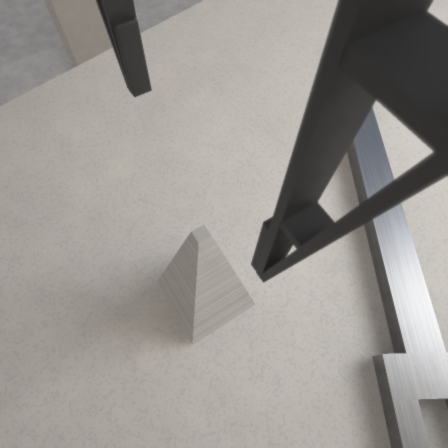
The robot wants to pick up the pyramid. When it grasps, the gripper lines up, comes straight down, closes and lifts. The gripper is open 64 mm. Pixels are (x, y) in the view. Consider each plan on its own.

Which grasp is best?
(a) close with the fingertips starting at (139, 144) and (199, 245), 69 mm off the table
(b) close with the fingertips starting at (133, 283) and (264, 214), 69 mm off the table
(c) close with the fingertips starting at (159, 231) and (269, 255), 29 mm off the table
(b)

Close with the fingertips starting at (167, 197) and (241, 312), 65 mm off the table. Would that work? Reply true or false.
true

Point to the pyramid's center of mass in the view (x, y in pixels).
(204, 280)

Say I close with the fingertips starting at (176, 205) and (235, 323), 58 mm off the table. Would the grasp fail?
No.

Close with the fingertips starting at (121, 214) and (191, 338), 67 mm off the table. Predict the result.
The fingers miss it, and close on air.

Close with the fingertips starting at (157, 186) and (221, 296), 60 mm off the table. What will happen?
It's held firmly, and lifts cleanly.

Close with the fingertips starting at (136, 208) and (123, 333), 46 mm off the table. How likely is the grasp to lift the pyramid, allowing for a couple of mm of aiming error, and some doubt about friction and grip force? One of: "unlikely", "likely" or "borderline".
unlikely

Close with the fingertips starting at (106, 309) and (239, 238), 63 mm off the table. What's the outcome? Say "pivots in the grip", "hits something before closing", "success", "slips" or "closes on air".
success

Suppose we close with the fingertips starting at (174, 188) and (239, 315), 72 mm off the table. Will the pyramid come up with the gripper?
Yes.
